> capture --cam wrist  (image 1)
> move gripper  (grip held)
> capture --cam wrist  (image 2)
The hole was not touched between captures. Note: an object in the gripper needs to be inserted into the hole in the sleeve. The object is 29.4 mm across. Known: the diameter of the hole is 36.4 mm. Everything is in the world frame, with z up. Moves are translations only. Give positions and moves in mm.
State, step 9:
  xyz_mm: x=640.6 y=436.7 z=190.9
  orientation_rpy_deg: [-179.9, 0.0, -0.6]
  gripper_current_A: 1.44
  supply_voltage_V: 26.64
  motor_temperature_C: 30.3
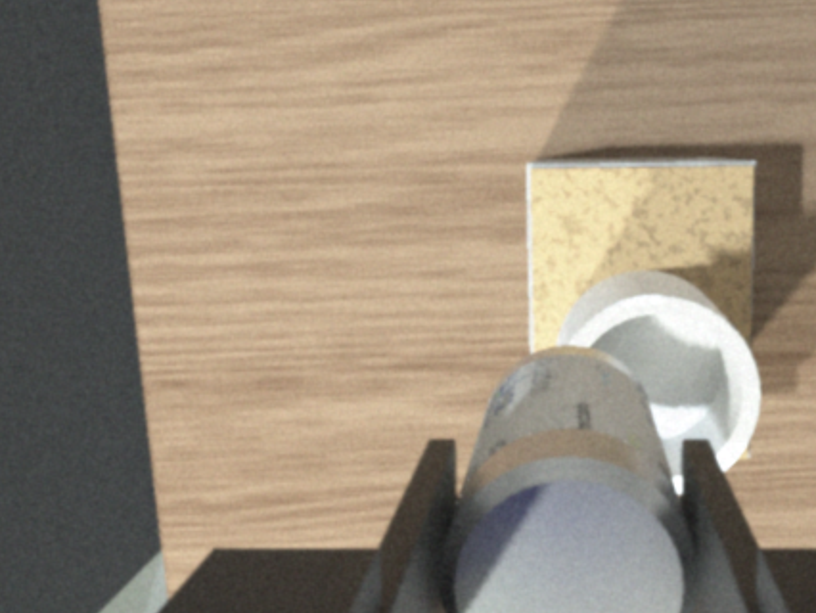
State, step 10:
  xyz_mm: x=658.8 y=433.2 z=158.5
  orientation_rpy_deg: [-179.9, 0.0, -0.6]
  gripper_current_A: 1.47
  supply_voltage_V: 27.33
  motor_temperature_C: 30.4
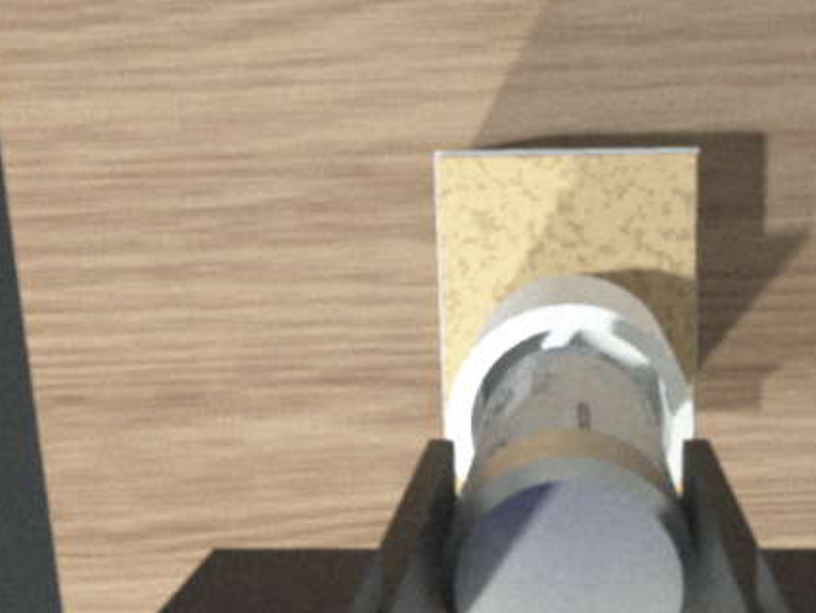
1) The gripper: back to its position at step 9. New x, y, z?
x=640.6 y=436.7 z=190.9
